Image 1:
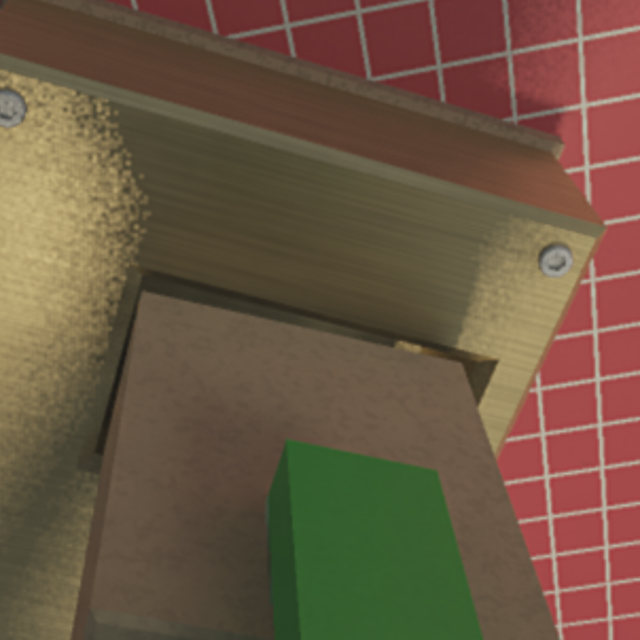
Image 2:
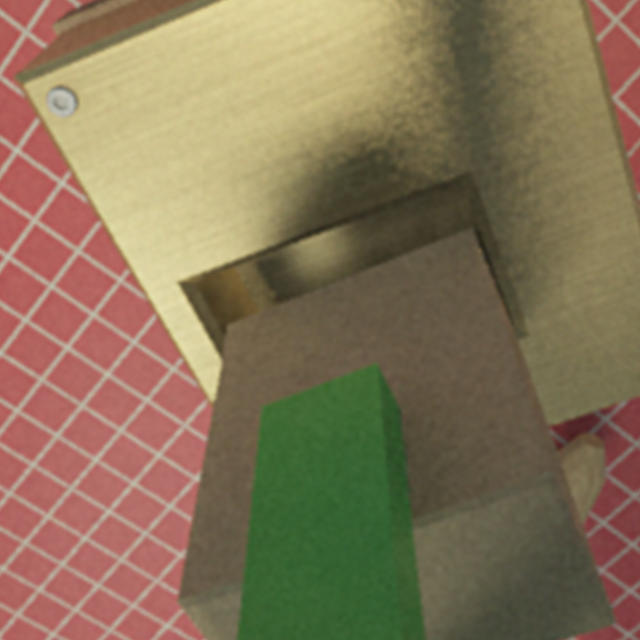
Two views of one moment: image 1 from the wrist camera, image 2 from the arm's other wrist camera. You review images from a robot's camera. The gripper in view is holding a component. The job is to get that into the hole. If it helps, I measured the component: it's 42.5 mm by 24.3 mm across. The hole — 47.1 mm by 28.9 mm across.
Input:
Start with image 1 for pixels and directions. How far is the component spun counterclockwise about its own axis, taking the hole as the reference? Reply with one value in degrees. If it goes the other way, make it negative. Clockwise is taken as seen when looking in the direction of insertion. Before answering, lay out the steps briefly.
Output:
Across its leading end, its midline runs from [128, 371] to [425, 434]
Matched to the hole, that would run from [129, 367] to [424, 437]
So it's rolled about 2° counterclockwise
Answer: 2
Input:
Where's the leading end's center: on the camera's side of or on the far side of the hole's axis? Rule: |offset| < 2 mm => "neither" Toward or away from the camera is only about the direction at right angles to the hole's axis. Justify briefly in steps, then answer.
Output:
Image 1: leading end at [280, 403], hole at [283, 415]
Image 2: leading end at [376, 334], hole at [358, 309]
Let g be the gap along the axis, d the offset away from image 1's camera, and s the offset to the right in image 1
s ≈ -0.3 mm
In image 1 it looks -1.6 mm out along the axis: 0.54 g + 0.84 d = -1.6
In image 2 it looks 4.3 mm out along the axis: 0.5 g - 0.67 d + 0.55 s = 4.3
Solving: g = 3.4 mm, d = -4.1 mm
Answer: camera's side
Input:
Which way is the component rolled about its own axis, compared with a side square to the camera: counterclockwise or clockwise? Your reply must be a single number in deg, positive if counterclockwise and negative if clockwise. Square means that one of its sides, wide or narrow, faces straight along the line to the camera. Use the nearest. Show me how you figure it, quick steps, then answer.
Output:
Across its leading end, its midline runs from [128, 371] to [425, 434]
Square to the camera, that would run from [126, 414] to [434, 392]
So it's rolled about 19° clockwise
Answer: -19
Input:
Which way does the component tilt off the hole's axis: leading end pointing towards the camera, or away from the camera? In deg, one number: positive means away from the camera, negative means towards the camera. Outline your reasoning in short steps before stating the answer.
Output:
Leading end at [280, 403]
10 mm back along its center line: [283, 445]
If it were straight, that would be at [283, 445]
The difference has a component of 0.0 px towards the camera
At about 6.63 px/mm, that's 0.0 / 6.63 = 0.0 mm
Its tail end leans asin(0.0 / 10) = 0° that way
Answer: 0
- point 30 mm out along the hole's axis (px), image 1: [293, 556]
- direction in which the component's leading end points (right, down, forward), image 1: [-0.05, -0.49, 0.87]
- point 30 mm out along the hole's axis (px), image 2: [364, 417]
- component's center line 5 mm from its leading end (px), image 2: [378, 350]
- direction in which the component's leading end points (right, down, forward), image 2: [-0.05, -0.49, 0.87]
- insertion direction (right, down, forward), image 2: [-0.05, -0.49, 0.87]
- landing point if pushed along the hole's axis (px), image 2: [375, 323]
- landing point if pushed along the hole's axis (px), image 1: [279, 390]
